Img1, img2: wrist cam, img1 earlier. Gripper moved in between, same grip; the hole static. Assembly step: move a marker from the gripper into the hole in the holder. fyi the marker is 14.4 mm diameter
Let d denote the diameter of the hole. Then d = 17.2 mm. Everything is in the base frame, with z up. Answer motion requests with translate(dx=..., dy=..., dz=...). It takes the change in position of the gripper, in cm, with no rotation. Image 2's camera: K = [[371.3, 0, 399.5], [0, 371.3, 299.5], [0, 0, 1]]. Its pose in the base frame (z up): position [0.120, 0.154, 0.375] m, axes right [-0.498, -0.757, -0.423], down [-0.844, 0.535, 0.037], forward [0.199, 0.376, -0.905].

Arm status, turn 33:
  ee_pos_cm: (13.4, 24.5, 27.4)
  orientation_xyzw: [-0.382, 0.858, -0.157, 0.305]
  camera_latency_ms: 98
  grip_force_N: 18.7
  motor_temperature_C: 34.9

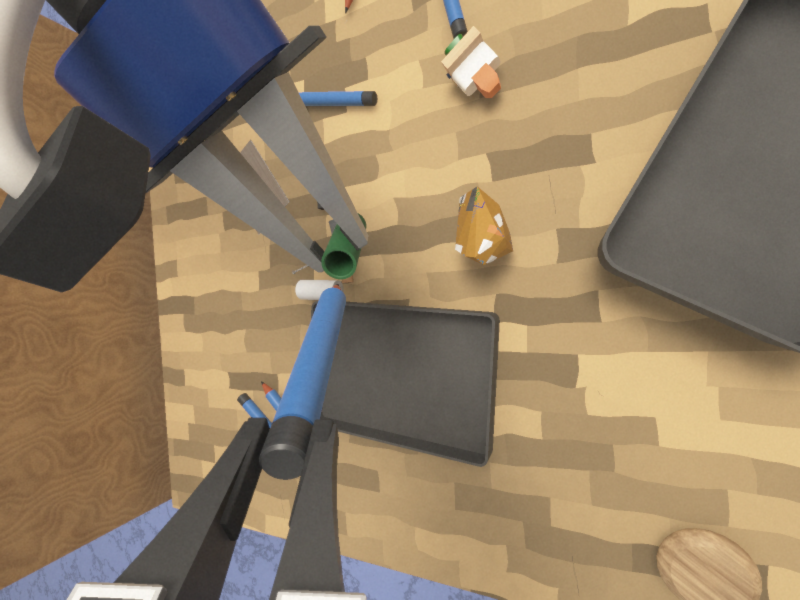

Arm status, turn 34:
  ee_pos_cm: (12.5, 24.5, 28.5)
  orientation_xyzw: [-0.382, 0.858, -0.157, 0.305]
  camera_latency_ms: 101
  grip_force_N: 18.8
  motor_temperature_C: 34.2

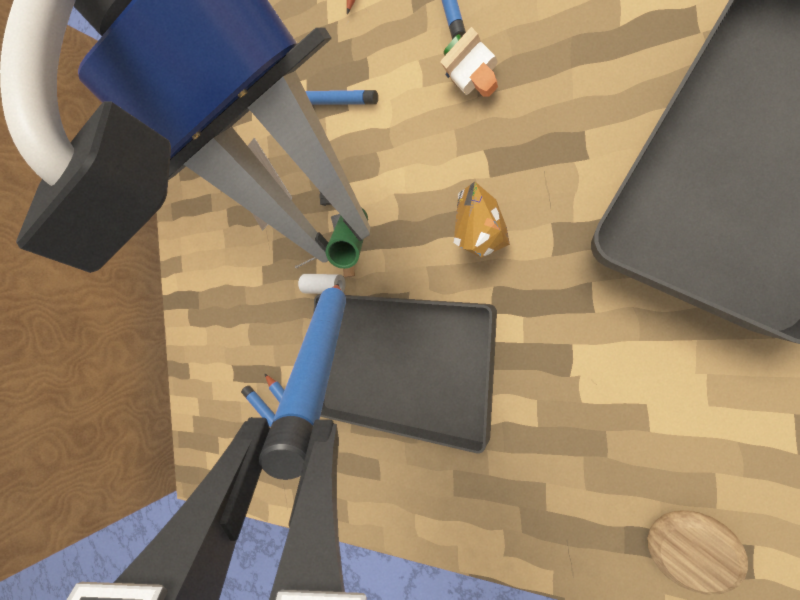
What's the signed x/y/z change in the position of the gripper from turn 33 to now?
(-0.9, 0.0, 1.1)
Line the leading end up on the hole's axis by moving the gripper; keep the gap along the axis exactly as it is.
translate(dx=0.6, dy=-0.7, dz=0.4)
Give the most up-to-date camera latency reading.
101 ms
